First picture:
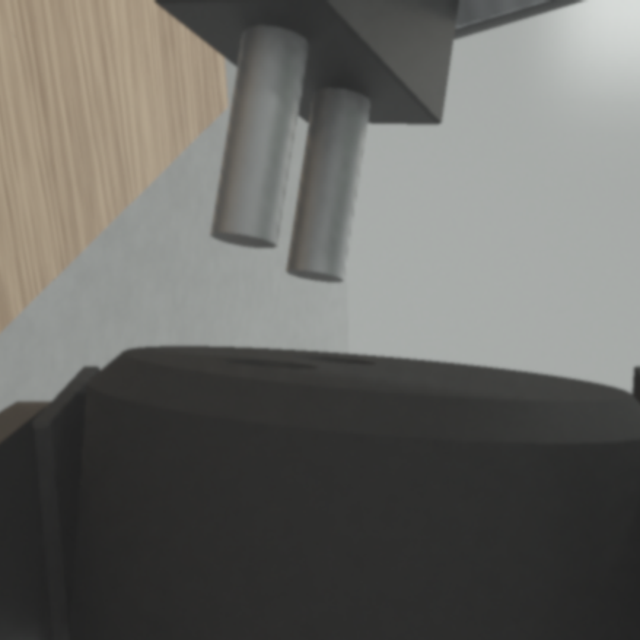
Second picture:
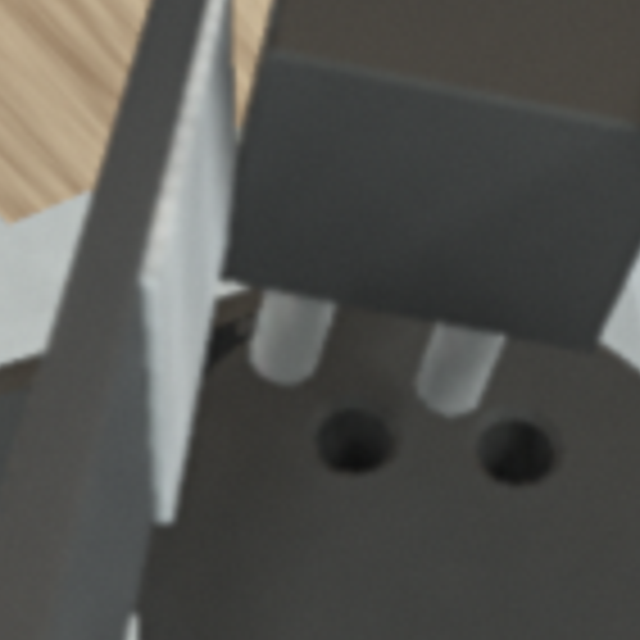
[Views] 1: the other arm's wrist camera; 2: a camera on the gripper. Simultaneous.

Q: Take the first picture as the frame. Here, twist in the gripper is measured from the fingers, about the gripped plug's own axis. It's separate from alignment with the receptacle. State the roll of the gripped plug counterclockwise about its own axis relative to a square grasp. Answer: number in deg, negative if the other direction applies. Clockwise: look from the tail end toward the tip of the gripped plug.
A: -2

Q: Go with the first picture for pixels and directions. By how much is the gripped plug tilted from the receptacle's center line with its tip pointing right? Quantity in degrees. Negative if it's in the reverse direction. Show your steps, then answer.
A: Tip at (281, 259)
10 mm back along its center line: (301, 132)
If it were straight, that would be at (292, 126)
The difference has a component of 9.5 px right
At about 13.23 px/mm, that's 9.5 / 13.23 = 0.7 mm
Its tail end leans asin(0.7 / 10) = 4° that way, so its tip points left
Final answer: -4

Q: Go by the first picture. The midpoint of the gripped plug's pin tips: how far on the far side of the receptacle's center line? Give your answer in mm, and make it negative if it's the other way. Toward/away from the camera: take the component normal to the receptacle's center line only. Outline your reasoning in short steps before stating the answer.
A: The first picture: tip at (281, 259), receptacle at (304, 361)
The second picture: tip at (366, 371), receptacle at (434, 440)
Let g be the gap along the axis, d the offset away from the first picture's camera, and s the offset to the right in the first picture
s ≈ -2.4 mm
In the first picture it looks 7.5 mm out along the axis: 1.0 g + 0.07 d = 7.5
In the second picture it looks -5.4 mm across the axis (right is positive): 0.88 d + 0.47 s = -5.4
Solving: g = 7.8 mm, d = -4.9 mm
Final answer: -4.9

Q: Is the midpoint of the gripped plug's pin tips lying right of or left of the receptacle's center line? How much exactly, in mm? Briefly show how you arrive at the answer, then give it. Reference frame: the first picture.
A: Tip at (281, 259), receptacle at (304, 361)
Gap along the axis ≈ 7.9 mm
Pushed straight in, it lands at (273, 363)
Its miss has a component of 31.1 px left
Scale that way ≈ 12.82 px/mm
Offset = 31.1 / 12.82 = 2.4 mm
Final answer: left, 2.4 mm

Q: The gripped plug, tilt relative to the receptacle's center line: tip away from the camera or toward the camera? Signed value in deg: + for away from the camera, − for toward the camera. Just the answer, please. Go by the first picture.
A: -8

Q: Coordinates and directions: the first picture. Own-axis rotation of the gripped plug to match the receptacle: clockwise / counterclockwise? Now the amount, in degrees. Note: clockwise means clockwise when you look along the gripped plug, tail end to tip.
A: counterclockwise, 2°
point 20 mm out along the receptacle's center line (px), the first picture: (325, 111)
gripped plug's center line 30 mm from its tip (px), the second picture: (464, 90)
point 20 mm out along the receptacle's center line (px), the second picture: (452, 271)
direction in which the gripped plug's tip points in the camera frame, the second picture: [-0.21, 0.67, 0.71]
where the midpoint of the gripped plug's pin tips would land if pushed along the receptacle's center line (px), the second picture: (362, 434)
